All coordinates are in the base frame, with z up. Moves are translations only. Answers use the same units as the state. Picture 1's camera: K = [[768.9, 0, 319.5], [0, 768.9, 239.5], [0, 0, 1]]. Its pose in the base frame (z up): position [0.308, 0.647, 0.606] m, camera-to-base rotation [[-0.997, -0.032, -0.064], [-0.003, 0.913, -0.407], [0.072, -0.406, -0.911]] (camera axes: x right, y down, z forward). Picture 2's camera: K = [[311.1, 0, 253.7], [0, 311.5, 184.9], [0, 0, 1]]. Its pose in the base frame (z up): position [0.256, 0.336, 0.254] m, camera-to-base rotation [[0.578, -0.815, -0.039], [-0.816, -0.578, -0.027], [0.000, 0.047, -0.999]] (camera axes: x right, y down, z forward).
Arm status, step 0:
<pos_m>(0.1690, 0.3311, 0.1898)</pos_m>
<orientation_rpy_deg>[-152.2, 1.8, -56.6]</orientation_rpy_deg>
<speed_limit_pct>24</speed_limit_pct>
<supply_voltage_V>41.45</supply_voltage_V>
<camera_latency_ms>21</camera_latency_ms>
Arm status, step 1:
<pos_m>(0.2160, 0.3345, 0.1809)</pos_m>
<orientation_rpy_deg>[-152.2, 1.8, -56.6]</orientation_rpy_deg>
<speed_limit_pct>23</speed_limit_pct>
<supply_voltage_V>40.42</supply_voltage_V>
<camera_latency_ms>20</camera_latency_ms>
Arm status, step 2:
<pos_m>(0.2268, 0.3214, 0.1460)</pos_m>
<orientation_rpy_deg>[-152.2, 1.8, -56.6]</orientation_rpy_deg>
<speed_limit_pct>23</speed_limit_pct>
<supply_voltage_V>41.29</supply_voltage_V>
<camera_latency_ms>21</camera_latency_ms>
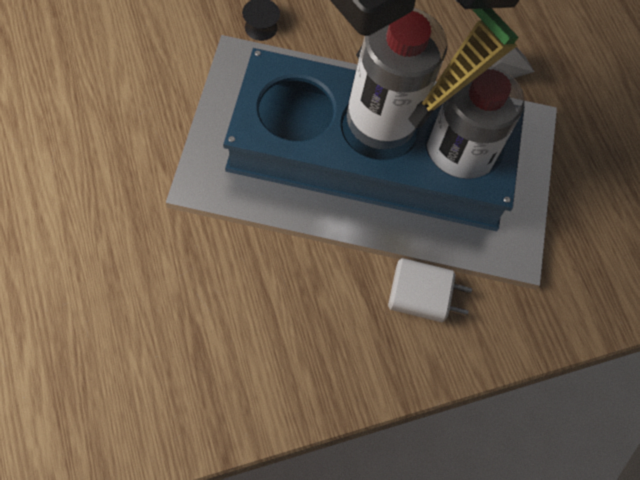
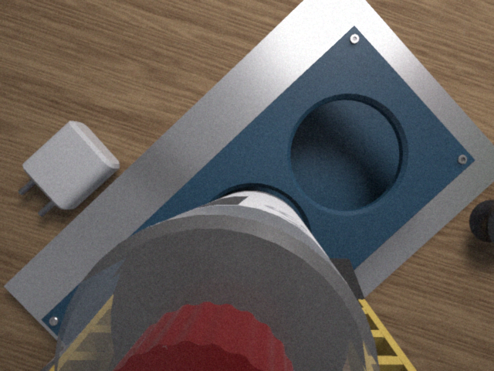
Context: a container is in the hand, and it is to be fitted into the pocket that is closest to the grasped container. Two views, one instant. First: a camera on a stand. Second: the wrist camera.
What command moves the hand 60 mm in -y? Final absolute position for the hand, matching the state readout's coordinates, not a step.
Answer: (0.2268, 0.2614, 0.1460)

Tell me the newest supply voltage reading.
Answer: 41.29 V
